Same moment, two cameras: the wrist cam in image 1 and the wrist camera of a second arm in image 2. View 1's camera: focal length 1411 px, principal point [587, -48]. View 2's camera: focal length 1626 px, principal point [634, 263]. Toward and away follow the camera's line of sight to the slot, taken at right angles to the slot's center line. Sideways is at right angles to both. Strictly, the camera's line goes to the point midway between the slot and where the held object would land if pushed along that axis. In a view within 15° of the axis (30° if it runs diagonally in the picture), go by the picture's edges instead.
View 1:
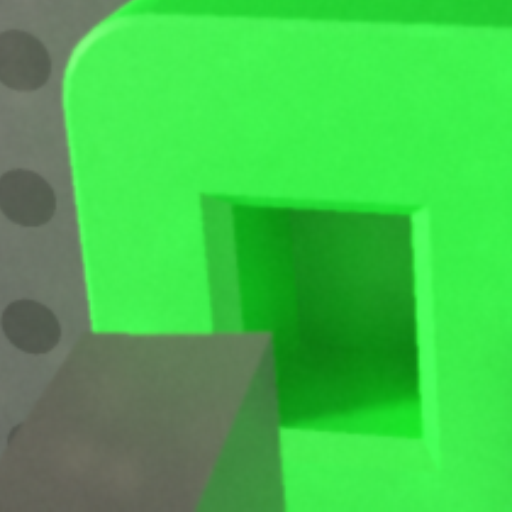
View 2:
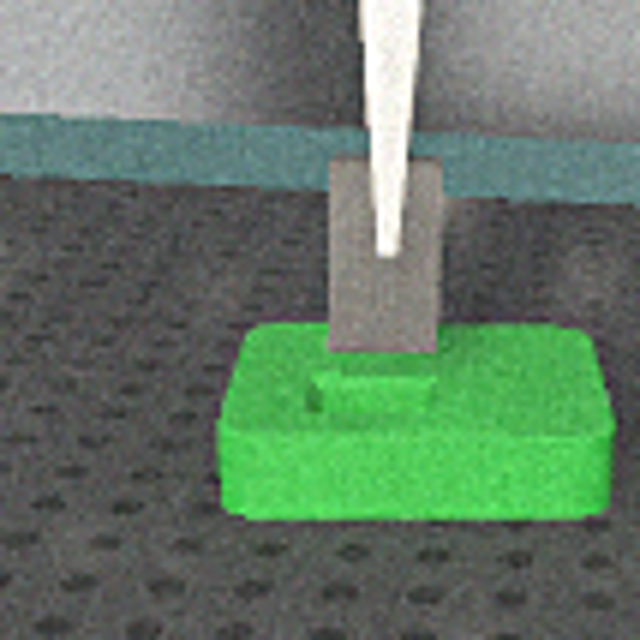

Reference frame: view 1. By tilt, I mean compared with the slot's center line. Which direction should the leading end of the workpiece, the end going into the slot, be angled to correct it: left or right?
right
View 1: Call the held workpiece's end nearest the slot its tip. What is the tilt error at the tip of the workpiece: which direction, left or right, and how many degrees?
Left, 5°
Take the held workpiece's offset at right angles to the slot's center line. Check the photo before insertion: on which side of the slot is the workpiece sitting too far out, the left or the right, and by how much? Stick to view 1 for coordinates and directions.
The left, 5 mm
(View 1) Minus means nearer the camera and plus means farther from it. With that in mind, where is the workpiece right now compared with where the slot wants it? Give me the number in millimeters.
+5 mm
